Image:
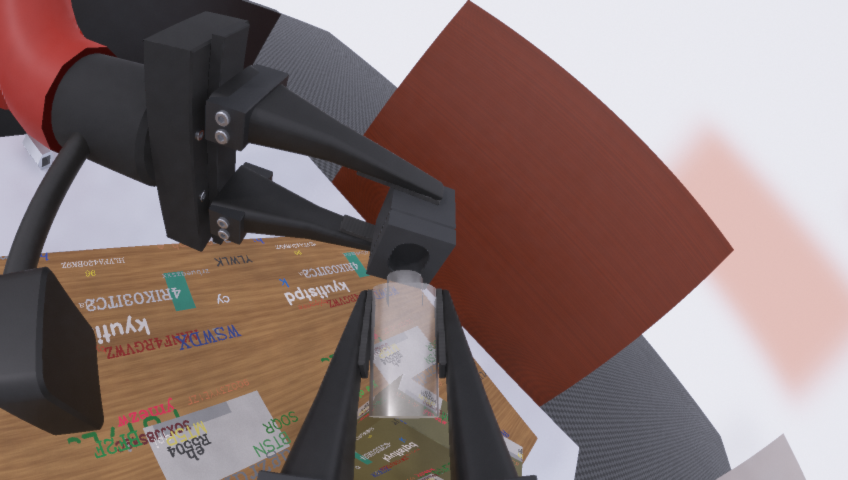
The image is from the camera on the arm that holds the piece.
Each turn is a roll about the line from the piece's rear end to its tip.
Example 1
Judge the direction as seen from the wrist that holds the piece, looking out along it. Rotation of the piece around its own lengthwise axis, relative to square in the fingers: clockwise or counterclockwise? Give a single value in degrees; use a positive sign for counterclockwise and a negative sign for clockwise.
0
